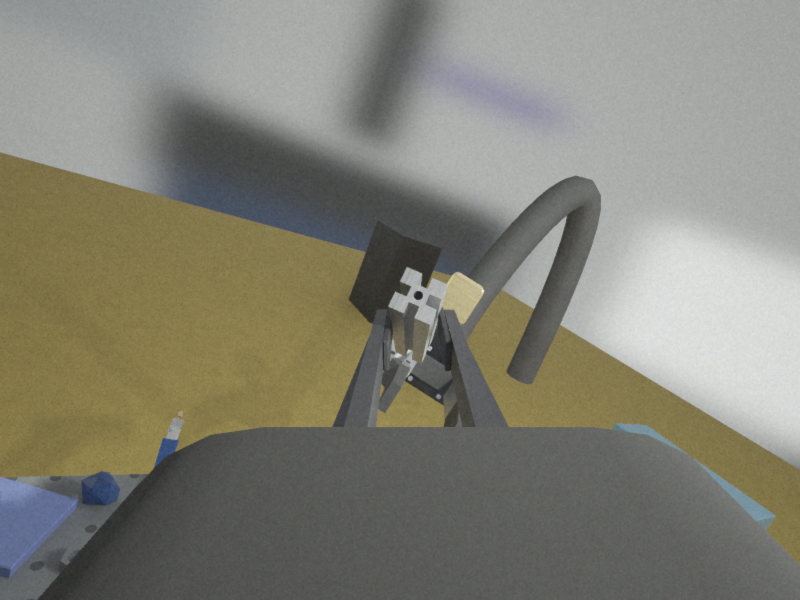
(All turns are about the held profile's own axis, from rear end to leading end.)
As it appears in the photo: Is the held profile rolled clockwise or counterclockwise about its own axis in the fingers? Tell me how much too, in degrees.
24° clockwise
